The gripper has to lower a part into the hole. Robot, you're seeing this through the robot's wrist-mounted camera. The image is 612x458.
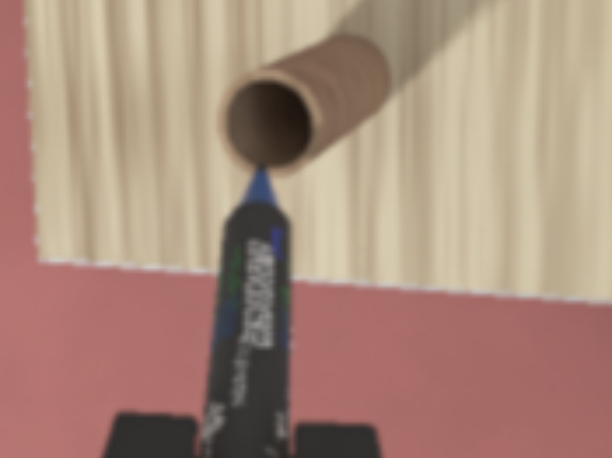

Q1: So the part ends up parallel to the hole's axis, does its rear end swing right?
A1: no
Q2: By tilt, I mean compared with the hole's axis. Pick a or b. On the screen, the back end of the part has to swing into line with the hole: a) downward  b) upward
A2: b
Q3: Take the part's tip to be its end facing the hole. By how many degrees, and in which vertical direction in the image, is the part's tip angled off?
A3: 15° up
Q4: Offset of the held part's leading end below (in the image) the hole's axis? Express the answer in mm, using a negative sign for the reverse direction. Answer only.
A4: 5.7
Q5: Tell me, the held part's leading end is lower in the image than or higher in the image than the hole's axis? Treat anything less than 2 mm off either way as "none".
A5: lower
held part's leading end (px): (261, 164)
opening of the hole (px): (268, 124)
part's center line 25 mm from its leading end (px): (256, 251)
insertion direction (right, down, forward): [0.27, -0.23, 0.94]
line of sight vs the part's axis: 27°
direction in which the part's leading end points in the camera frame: [-0.01, -0.48, 0.88]
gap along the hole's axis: 2.2 mm
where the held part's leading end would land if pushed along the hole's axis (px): (265, 161)
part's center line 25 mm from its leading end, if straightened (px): (203, 203)
